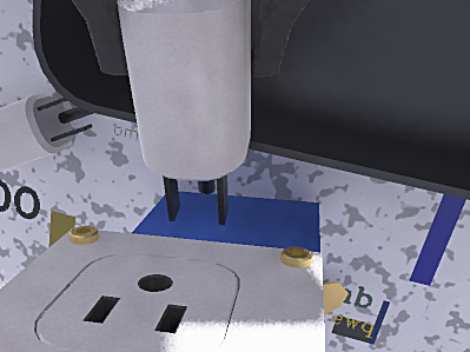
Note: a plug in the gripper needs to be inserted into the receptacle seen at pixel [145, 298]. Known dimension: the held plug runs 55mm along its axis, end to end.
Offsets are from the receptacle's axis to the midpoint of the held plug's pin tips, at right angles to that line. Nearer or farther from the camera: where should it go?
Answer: nearer
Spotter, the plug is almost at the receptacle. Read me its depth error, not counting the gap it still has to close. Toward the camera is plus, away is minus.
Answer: -41.3 mm
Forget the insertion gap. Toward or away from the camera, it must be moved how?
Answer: Toward the camera
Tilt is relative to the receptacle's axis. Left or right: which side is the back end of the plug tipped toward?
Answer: Left
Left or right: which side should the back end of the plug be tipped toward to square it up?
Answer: Right
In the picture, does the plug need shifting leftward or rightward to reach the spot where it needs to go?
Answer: It needs shifting leftward.
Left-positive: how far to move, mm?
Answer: 12.4 mm
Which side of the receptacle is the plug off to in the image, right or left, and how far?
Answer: Right, 12.4 mm
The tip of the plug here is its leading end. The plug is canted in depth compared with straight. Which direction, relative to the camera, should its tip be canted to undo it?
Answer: Toward the camera
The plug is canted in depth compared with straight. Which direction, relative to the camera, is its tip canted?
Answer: Away from the camera
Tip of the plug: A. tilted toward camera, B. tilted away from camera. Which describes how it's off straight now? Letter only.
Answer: B
